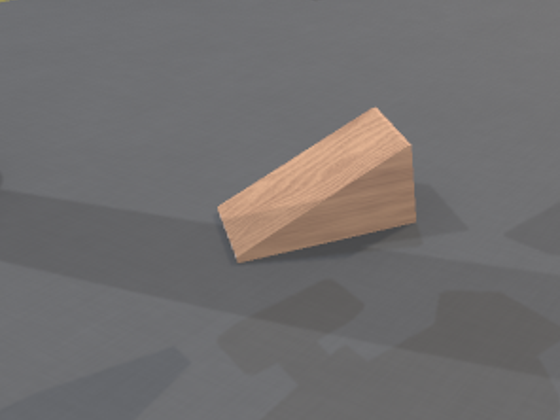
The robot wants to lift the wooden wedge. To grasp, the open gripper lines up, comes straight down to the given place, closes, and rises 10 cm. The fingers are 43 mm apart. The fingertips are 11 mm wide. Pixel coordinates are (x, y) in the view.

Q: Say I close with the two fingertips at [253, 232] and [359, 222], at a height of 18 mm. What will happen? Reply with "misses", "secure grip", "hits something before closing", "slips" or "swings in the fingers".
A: misses
